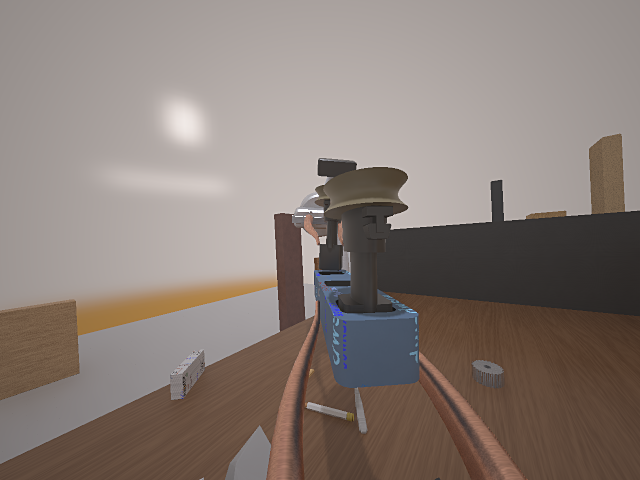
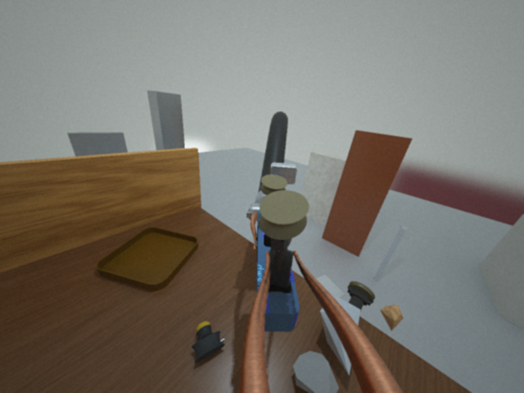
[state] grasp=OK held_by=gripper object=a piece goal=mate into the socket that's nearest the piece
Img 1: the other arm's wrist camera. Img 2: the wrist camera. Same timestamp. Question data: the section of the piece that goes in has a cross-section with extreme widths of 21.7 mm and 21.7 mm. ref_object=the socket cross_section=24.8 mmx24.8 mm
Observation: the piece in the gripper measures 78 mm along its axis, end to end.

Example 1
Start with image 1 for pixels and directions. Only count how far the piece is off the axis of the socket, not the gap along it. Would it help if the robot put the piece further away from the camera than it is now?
Yes
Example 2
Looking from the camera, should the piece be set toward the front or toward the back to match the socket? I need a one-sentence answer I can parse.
It should be set toward the back.
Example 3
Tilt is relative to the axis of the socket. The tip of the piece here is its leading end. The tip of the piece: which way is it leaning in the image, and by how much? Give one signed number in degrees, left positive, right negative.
3°
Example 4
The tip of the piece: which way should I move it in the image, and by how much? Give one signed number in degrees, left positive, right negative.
-3°
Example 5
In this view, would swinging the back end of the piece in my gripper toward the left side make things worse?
No
